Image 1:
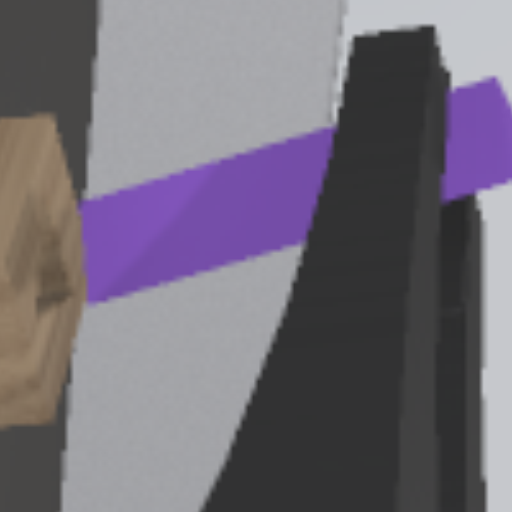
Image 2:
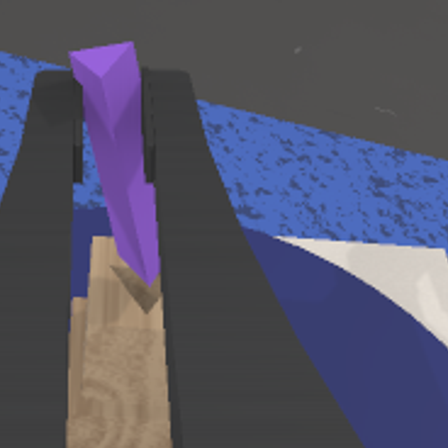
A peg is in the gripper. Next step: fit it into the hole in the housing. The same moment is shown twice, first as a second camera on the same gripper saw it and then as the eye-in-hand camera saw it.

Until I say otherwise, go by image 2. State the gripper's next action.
Swing the peg's back end 15° right, pivoting on its leading end. Twist it 2° clockwise, as seen from its back end. Then push it straight in.
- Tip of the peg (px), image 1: [99, 262]
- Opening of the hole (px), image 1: [52, 266]
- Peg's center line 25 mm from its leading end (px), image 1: [440, 160]
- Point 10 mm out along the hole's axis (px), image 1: [197, 255]
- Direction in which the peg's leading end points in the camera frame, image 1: [-0.94, 0.30, 0.19]
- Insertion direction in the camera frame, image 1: [-1.00, 0.08, 0.05]
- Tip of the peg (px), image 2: [147, 262]
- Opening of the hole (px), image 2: [145, 281]
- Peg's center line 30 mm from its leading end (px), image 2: [101, 60]
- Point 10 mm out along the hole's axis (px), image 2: [153, 219]
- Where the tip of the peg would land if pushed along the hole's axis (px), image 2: [145, 281]
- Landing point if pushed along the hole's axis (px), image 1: [52, 265]
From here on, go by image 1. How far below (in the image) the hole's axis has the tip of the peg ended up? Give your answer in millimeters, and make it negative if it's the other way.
0.0
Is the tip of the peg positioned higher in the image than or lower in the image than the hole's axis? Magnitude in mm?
0.0 mm
